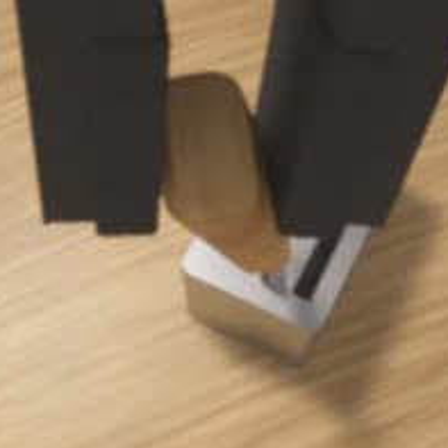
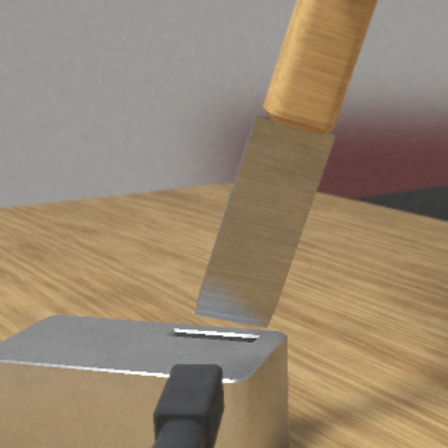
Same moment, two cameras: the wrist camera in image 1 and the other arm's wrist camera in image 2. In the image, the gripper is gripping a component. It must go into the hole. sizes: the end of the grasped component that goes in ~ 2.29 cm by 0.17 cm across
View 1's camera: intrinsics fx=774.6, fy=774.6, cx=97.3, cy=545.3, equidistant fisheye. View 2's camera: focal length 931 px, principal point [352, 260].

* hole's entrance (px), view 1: [320, 257]
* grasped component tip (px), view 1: [282, 260]
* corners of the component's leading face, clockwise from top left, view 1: [276, 220], [279, 220], [288, 300], [285, 300]
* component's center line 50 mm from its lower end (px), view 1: [264, 233]
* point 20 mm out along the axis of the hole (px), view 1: [329, 226]
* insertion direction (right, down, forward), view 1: [0.15, 0.05, 0.99]
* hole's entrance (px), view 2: [212, 335]
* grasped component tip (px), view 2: [231, 320]
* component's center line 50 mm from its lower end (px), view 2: [284, 161]
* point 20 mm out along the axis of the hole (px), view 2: [210, 271]
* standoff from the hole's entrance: 8 mm
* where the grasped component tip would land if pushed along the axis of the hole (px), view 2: [232, 346]
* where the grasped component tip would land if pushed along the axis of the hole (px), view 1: [280, 271]
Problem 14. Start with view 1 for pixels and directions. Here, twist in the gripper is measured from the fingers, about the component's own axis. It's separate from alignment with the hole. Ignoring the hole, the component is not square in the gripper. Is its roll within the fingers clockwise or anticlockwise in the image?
Anticlockwise
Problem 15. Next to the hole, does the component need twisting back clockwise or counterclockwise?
clockwise
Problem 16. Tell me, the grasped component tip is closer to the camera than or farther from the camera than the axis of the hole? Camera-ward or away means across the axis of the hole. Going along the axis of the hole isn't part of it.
closer
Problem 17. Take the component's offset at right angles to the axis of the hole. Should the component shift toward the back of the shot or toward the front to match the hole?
Toward the back
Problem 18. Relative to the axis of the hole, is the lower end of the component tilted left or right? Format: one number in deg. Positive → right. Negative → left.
4
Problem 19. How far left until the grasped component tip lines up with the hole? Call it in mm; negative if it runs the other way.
-10
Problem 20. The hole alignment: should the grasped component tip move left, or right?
right
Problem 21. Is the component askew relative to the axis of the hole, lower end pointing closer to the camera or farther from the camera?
farther
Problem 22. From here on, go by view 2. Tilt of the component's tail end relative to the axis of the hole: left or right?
right
